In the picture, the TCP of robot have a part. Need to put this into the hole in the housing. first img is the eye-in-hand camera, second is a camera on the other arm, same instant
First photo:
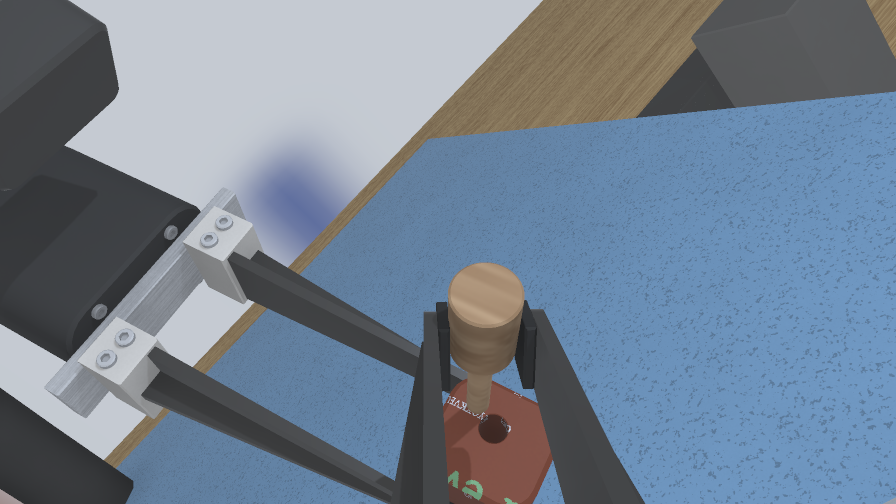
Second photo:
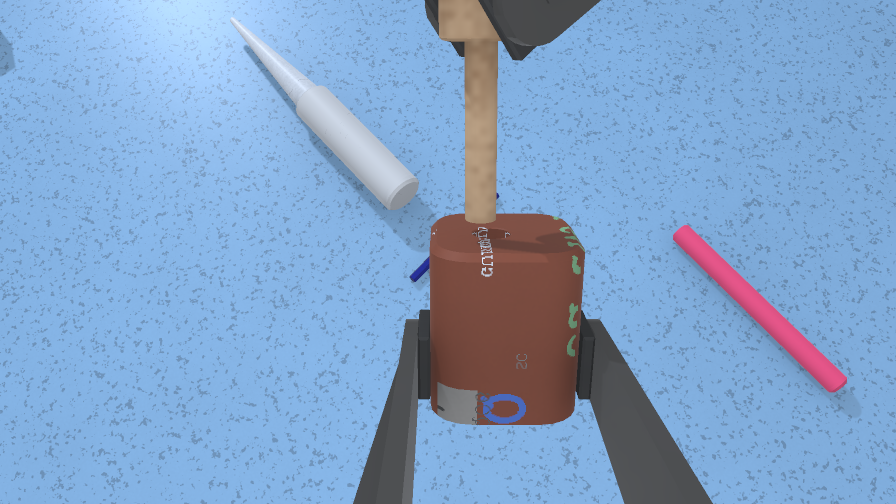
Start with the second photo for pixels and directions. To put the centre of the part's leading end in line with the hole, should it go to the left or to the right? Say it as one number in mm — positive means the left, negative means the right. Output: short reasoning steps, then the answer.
Tip at (480, 218), hole at (491, 232)
Gap along the axis ≈ 4.7 mm
Pushed straight in, it lands at (480, 241)
Its miss has a component of 11.2 px to the left
Scale that way ≈ 4.98 px/mm
Offset = 11.2 / 4.98 = 2.2 mm
Answer: -2.2

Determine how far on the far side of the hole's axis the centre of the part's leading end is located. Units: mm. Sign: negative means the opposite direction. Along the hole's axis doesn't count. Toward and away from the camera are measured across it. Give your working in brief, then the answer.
The second photo: tip at (480, 218), hole at (491, 232)
The first photo: tip at (477, 403), hole at (493, 428)
Let g be the gap along the axis, d the offset away from the second photo's camera, and s the offset to the right in the second photo
s ≈ -2.3 mm
In the second photo it looks 2.7 mm out along the axis: 0.96 g + 0.28 d = 2.7
In the first photo it looks -5.5 mm across the axis (right is positive): 0.96 d - 0.29 s = -5.5
Solving: g = 4.7 mm, d = -6.4 mm
Answer: -6.4

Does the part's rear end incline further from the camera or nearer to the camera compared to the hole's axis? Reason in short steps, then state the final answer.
If it were straight, the part would be seen about 75° from end-on
It's seen about 73° from end-on
Its rear end leans 75 - 73 = 2° nearer to the camera, so its tip points further from the camera
Answer: nearer

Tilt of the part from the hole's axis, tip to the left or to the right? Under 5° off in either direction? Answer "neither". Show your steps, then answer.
Tip at (480, 218)
30 mm back along its center line: (481, 59)
If it were straight, that would be at (483, 58)
The difference has a component of 2.1 px to the left
At about 5.55 px/mm, that's 2.1 / 5.55 = 0.4 mm
Its rear end leans asin(0.4 / 30) = 1° that way, so its tip points to the right
Answer: neither
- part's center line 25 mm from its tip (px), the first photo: (480, 361)
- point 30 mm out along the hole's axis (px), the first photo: (503, 385)
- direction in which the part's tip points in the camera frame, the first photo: [0.01, 0.56, 0.83]
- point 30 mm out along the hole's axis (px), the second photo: (495, 82)
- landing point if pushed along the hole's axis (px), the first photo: (476, 409)

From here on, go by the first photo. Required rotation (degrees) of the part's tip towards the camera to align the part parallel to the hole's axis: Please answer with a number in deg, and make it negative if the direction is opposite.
-1
